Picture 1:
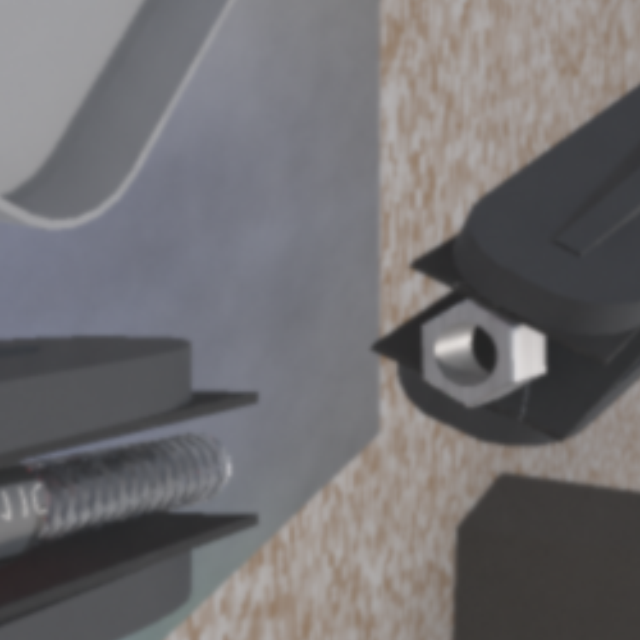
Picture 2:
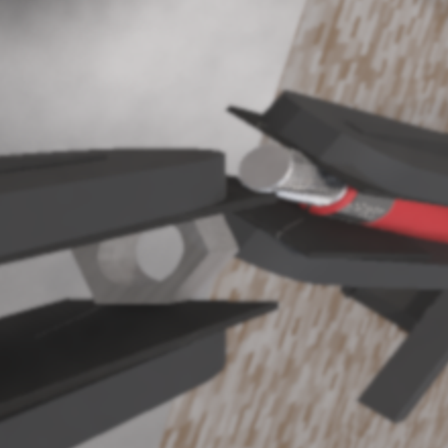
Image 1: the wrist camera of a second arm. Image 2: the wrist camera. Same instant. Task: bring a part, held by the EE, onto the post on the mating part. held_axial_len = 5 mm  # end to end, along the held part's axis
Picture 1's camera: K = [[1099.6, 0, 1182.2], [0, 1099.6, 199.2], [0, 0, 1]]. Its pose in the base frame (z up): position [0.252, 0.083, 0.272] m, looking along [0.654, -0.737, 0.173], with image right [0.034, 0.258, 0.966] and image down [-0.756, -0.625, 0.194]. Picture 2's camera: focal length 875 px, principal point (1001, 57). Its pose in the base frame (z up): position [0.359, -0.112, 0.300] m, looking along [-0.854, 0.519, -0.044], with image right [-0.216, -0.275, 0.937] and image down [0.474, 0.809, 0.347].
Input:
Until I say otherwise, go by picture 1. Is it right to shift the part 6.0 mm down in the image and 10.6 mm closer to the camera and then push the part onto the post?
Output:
No. That move goes the wrong way. Swing the part's rear end 6 degrees down in the image and 6 degrees farther from the camera, pivoting on its leading end. Move the part 6.0 mm down in the image and 10.6 mm farther from the camera. Then slide it straight on.

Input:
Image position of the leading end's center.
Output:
(466, 354)

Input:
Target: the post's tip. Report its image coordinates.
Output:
(196, 467)

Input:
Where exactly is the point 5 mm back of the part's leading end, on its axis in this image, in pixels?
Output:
(499, 345)

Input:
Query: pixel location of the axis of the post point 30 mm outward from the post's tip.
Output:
(434, 417)

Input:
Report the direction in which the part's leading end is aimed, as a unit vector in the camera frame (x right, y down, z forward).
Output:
[-0.06, 0.06, -1.00]

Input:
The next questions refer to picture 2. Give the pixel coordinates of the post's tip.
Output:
(265, 166)

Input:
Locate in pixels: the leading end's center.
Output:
(176, 247)

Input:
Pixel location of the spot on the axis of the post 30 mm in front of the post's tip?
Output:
(89, 113)

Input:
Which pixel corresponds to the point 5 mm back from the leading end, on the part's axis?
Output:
(141, 251)

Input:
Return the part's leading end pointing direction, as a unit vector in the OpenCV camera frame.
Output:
[-0.24, 0.14, 0.96]

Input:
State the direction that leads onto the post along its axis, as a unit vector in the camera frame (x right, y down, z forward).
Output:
[-0.24, 0.28, 0.93]

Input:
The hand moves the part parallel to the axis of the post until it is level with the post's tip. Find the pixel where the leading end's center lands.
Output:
(280, 261)

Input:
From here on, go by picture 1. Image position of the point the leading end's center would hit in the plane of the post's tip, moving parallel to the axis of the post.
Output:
(315, 374)
